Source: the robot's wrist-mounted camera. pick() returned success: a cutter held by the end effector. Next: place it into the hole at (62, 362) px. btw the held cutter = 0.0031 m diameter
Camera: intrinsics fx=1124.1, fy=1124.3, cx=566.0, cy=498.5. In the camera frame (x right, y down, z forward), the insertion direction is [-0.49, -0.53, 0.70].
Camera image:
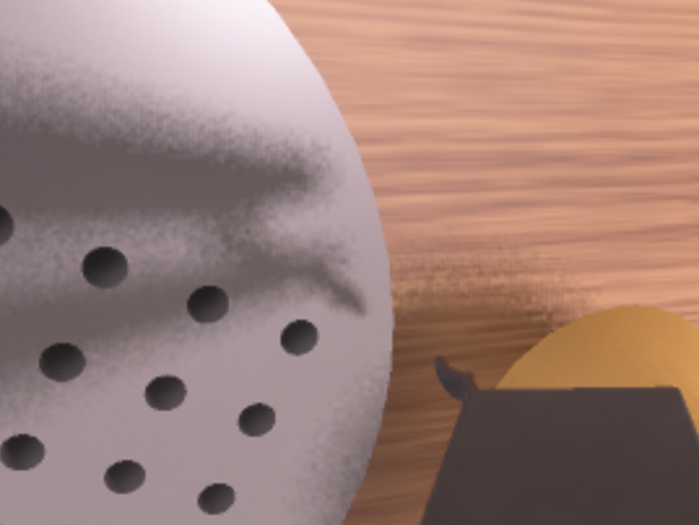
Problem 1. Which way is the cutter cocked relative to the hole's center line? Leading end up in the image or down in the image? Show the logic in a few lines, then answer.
Leading end at [443, 368]
10 mm back along its center line: [485, 402]
If it were straight, that would be at [488, 417]
The difference has a component of 15.0 px up in the image
At about 9.38 px/mm, that's 15.0 / 9.38 = 1.6 mm
Its back end leans asin(1.6 / 10) = 9° that way, so its leading end points down in the image
Answer: Down
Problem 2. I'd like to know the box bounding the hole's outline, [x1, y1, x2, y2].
[39, 342, 85, 381]
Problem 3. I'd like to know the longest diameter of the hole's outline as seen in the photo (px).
47 px
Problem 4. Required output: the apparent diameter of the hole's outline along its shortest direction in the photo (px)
39 px
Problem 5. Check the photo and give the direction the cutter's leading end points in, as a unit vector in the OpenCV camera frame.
[-0.46, -0.40, 0.79]
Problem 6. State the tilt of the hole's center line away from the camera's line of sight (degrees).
28°
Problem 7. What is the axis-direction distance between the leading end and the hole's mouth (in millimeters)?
13.2 mm
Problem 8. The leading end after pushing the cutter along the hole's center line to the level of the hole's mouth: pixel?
[391, 311]
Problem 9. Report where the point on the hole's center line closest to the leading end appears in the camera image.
[90, 432]
